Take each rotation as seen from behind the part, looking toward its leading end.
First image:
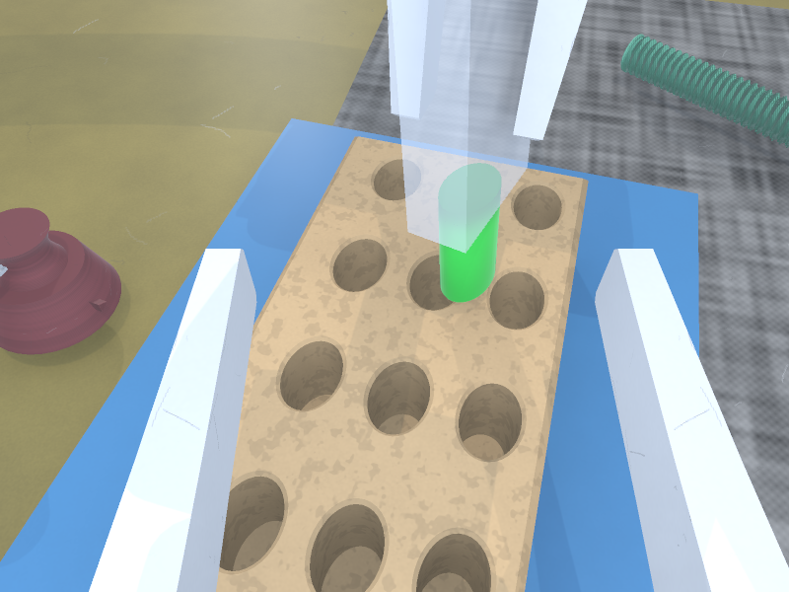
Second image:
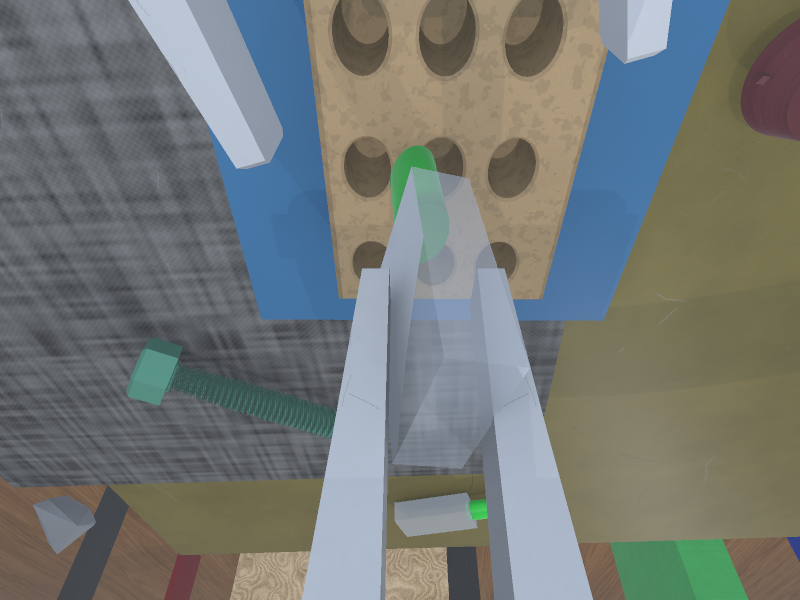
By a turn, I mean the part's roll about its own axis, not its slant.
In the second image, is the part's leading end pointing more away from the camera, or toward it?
Away
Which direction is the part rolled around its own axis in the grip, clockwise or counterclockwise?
Clockwise
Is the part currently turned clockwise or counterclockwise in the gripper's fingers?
Clockwise
